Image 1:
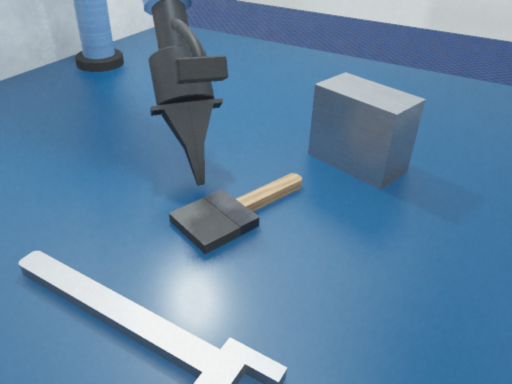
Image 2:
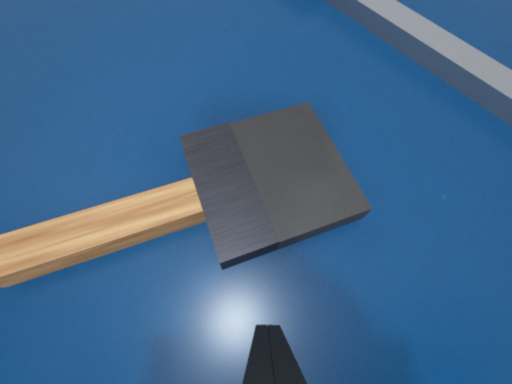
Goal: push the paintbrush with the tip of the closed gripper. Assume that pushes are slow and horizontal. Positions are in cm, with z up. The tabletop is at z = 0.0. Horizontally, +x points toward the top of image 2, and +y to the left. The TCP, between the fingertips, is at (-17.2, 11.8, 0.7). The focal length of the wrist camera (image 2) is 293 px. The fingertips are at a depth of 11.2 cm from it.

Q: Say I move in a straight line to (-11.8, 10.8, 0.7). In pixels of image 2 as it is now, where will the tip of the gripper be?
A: (286, 201)

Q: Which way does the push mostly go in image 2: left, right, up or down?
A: up

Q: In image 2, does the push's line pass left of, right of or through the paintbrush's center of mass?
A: Right of it

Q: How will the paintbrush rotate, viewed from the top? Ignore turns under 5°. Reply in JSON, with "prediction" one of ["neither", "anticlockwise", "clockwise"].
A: {"prediction": "anticlockwise"}

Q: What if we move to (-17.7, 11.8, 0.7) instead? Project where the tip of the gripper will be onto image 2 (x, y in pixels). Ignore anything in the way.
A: (267, 344)
